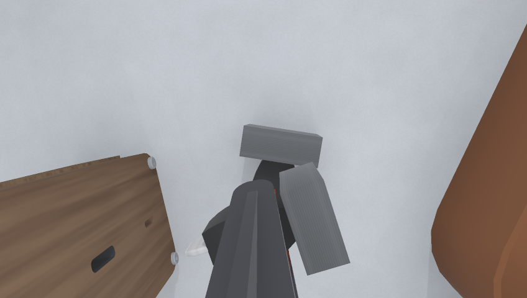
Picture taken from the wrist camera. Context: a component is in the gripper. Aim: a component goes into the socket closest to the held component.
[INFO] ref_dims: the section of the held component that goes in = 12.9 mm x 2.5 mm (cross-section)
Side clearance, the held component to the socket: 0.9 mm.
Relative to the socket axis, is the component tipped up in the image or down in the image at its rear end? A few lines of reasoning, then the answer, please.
Tip at [189, 248]
30 mm back along its center line: [272, 223]
If it were straight, that would be at [274, 233]
The difference has a component of 10.1 px up in the image
At about 3.05 px/mm, that's 10.1 / 3.05 = 3.3 mm
Its rear end leans asin(3.3 / 30) = 6° that way, so its tip points down in the image
Answer: Up

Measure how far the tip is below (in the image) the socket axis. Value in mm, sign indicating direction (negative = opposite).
2.0

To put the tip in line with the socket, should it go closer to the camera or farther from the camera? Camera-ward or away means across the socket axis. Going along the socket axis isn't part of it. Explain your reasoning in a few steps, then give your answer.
Tip at [189, 248], socket at [103, 258]
Gap along the axis ≈ 26.5 mm
Pushed straight in, it lands at [116, 262]
Its miss has a component of 12.0 px farther from the camera
Scale that way ≈ 1.64 px/mm
Offset = 12.0 / 1.64 = 7.3 mm
Answer: Closer

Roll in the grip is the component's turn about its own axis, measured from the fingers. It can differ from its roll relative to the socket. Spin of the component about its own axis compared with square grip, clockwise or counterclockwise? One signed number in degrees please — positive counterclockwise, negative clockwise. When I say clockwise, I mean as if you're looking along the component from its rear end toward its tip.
-16

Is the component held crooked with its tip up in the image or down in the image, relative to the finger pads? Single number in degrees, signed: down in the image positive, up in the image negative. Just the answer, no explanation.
6

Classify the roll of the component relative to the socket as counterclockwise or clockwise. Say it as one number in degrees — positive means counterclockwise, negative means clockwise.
1

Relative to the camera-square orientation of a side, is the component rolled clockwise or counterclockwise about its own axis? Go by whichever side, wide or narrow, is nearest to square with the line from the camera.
Counterclockwise
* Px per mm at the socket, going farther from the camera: 1.7
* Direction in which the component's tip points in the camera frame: [-0.95, 0.31, 0.08]
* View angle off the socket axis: 59 degrees
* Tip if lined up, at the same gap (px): [181, 244]
